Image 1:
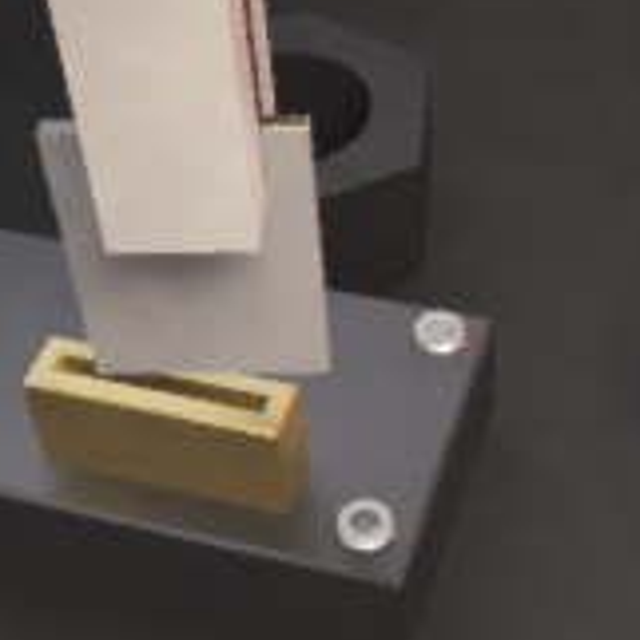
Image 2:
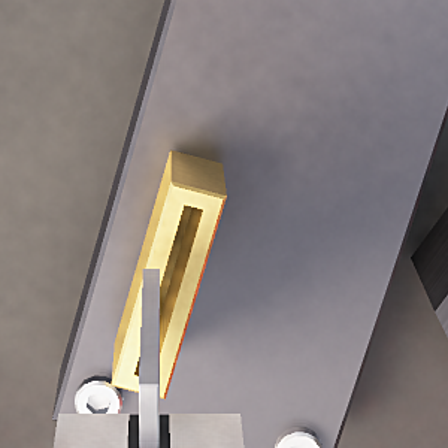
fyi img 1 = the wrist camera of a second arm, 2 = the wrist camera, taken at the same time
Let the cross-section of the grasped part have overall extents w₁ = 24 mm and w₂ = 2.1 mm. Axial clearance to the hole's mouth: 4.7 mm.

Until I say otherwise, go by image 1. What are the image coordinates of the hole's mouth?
(159, 382)
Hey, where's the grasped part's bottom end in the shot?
(214, 367)
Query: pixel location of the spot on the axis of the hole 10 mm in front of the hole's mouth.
(145, 317)
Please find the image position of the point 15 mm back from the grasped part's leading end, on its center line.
(196, 262)
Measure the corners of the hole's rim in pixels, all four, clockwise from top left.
(60, 352), (271, 396), (263, 413), (50, 369)
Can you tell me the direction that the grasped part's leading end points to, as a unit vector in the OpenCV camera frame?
[0.07, 0.65, 0.76]
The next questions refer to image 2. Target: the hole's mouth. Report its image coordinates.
(168, 293)
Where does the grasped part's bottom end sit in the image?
(151, 357)
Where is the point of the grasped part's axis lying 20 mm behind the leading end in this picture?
(150, 434)
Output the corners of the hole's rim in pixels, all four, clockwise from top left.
(184, 204), (203, 209), (152, 380), (133, 375)
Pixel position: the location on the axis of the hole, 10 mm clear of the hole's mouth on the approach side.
(168, 325)
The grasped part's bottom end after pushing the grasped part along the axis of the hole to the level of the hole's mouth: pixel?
(151, 341)
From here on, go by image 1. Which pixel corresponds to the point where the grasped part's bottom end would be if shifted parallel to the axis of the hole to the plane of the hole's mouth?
(219, 397)
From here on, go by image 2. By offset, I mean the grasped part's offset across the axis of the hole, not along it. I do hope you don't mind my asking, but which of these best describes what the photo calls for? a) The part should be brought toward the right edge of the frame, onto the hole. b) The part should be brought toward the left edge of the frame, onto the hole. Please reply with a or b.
a
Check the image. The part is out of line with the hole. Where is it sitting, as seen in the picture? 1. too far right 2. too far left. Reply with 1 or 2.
2
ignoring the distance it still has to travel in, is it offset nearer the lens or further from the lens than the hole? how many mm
further from the lens, 7 mm
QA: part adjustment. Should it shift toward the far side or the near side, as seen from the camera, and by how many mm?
Near side, 7 mm
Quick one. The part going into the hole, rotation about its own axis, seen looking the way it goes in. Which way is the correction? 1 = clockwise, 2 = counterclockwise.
1
